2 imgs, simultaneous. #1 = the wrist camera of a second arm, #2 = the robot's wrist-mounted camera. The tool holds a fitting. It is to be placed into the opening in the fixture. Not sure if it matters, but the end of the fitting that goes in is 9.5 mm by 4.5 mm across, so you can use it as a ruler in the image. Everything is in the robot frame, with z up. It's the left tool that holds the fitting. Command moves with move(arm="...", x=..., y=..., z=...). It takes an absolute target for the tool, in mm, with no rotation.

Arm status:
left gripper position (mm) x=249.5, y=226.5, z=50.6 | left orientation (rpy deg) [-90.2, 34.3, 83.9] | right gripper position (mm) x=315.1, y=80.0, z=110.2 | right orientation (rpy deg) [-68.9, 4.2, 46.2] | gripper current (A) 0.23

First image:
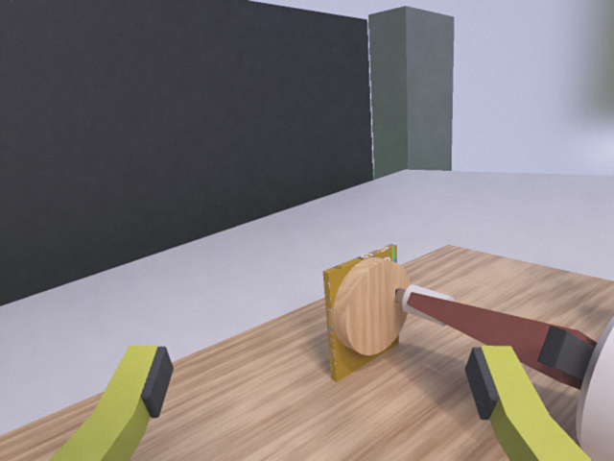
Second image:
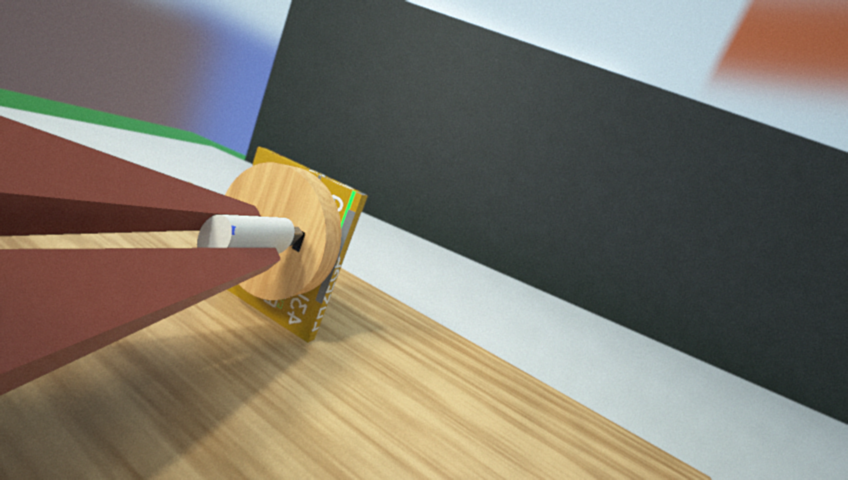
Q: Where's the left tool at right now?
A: x=249.5, y=226.5, z=50.6
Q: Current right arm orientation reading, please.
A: [-68.9, 4.2, 46.2]
